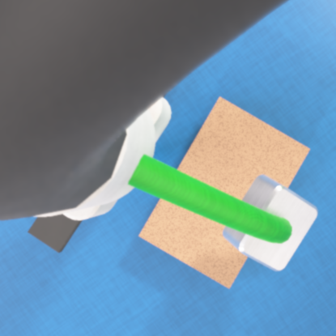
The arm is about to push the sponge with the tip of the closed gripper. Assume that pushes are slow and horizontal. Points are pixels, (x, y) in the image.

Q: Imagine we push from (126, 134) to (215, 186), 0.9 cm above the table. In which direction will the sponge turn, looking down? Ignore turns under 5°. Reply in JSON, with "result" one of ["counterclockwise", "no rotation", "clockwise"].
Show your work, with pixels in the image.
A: In the image, it goes mostly right.
The center of mass is at (225, 191).
The push's line passes through the center of mass.
Pushing right, through the center of mass, slides it with almost no turn.
Answer: {"result": "no rotation"}
